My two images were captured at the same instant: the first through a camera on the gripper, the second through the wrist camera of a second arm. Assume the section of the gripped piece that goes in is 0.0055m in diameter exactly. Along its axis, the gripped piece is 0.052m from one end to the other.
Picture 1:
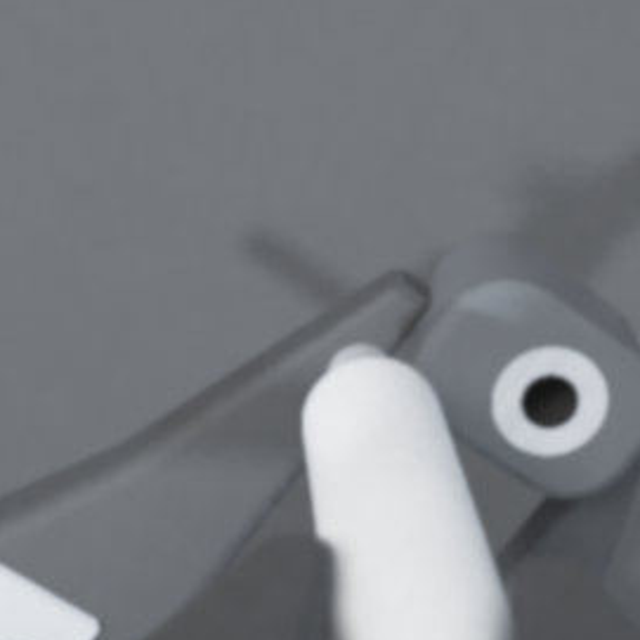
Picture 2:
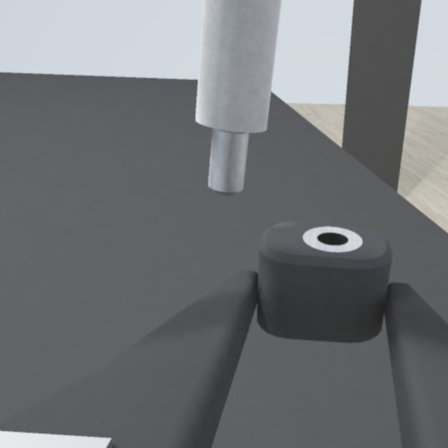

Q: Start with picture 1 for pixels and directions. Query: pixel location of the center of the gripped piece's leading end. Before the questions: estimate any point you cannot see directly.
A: [360, 371]
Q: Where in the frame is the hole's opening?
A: [550, 401]
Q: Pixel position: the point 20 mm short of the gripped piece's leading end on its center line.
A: [383, 469]
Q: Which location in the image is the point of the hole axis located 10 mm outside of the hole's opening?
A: [562, 444]
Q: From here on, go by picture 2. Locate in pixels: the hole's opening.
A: [332, 239]
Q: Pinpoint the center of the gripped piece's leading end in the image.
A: [225, 191]
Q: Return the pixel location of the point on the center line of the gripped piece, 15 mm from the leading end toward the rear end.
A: [234, 98]
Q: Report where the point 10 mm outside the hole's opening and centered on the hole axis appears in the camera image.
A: [337, 186]
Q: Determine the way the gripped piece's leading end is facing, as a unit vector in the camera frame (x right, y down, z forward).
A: [-0.17, 0.92, 0.34]
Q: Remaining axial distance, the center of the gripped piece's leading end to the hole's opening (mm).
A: 9 mm
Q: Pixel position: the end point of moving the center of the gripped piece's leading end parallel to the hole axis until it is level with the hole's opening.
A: [225, 242]
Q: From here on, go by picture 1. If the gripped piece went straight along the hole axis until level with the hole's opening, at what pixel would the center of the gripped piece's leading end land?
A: [360, 336]
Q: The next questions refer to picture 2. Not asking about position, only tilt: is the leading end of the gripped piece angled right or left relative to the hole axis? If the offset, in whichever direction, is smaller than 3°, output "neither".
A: Left
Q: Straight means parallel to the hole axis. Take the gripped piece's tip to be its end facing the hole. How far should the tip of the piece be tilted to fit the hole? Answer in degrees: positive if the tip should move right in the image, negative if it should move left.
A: +5°
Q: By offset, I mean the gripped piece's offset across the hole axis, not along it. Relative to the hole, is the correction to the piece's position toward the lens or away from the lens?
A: Away from the lens
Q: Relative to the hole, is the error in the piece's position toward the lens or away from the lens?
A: Toward the lens
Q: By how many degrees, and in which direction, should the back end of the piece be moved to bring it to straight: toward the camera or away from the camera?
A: 2°, toward the camera
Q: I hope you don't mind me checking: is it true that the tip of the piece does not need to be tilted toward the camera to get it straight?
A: Yes
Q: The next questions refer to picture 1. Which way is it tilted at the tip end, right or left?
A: left
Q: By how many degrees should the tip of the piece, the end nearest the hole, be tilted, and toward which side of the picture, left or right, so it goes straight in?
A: 5° to the right
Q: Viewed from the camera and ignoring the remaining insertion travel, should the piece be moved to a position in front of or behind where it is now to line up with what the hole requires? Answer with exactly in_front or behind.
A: behind
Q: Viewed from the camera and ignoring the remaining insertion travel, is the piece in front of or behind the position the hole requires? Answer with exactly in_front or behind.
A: in_front
